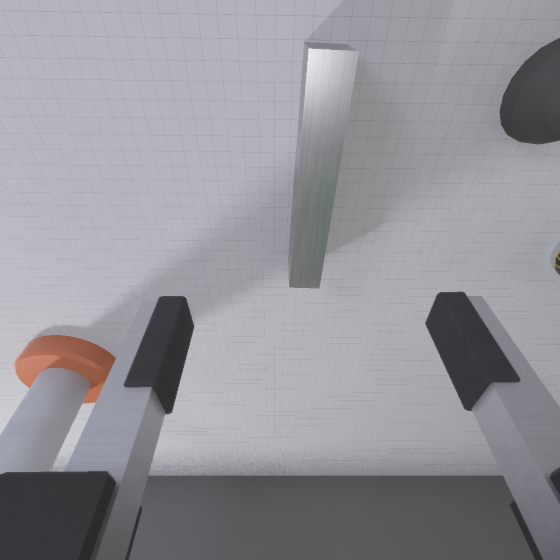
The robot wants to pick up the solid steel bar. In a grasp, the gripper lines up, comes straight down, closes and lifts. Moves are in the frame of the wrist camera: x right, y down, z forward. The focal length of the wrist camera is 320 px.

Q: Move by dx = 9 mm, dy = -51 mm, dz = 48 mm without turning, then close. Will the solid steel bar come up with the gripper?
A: No

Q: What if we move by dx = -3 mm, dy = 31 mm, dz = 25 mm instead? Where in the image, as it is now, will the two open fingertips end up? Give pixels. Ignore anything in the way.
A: (200, 376) and (397, 373)

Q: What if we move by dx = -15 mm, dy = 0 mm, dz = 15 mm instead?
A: (164, 308) and (376, 305)

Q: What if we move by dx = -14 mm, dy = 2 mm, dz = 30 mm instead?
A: (178, 310) and (369, 307)

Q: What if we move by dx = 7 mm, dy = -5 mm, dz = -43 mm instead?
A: (169, 310) and (548, 305)
